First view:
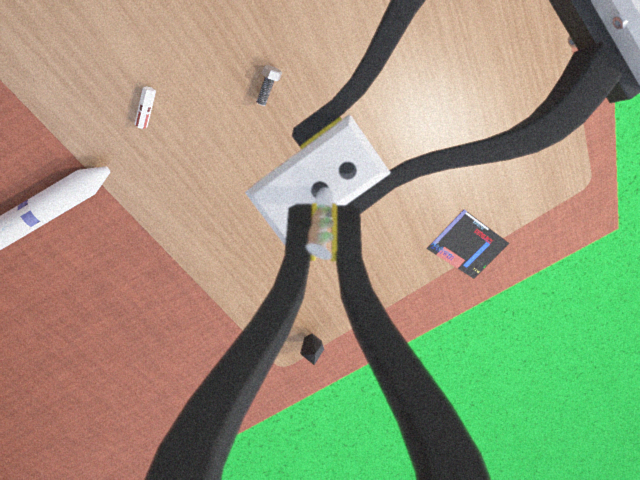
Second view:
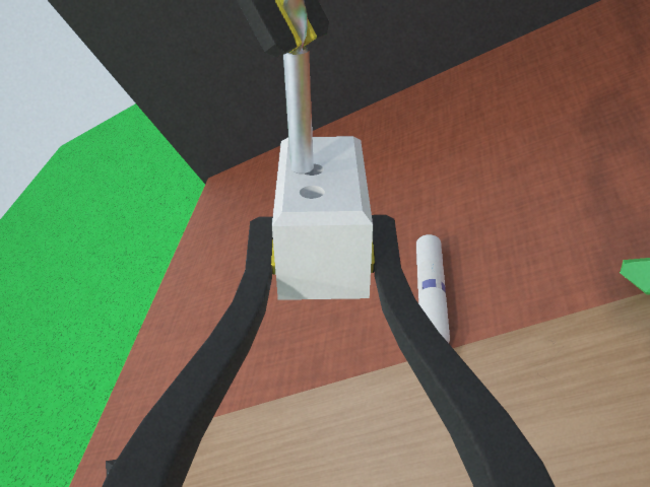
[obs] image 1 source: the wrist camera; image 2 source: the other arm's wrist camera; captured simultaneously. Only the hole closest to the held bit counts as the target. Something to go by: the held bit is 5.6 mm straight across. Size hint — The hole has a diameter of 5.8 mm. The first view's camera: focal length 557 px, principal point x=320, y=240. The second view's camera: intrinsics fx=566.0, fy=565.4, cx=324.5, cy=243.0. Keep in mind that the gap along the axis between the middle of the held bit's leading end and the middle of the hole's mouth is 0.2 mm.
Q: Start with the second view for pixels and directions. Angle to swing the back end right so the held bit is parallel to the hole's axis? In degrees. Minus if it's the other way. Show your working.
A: Leading end at x=302, y=169
30 mm back along its center line: x=295, y=45
If it were straight, that would be at x=297, y=46
The difference has a component of 1.7 px left
At about 4.66 px/mm, that's 1.7 / 4.66 = 0.4 mm
Its back end leans asin(0.4 / 30) = 1° that way, so its leading end points right
Final answer: 1

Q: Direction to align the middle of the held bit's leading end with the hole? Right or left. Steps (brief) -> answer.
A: Leading end at x=302, y=169, hole at x=312, y=169
Gap along the axis ≈ 0.2 mm
Pushed straight in, it lands at x=302, y=170
Its miss has a component of 9.8 px left
Scale that way ≈ 4.06 px/mm
Offset = 9.8 / 4.06 = 2.4 mm
Final answer: right

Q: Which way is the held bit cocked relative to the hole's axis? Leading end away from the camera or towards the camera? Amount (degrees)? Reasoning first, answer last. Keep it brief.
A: If it were straight, the held bit would be seen about 61° from end-on
It's seen about 62° from end-on
Its back end leans 62 - 61 = 1° away from the camera, so its leading end points towards the camera
Final answer: towards, 1 deg

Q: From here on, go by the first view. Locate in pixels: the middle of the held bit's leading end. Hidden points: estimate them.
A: x=325, y=195

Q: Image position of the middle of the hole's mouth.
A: x=320, y=190

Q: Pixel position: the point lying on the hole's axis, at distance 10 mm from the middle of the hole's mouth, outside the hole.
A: x=319, y=194

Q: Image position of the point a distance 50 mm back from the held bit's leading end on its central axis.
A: x=321, y=233

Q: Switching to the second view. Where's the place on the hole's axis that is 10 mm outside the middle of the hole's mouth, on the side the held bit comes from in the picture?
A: x=311, y=132

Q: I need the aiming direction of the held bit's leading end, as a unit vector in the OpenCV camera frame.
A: [0.02, 0.82, 0.58]

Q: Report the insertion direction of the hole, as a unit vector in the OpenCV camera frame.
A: [0.01, 0.80, 0.59]

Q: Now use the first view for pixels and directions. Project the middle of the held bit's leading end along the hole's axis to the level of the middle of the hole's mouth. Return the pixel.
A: x=325, y=195
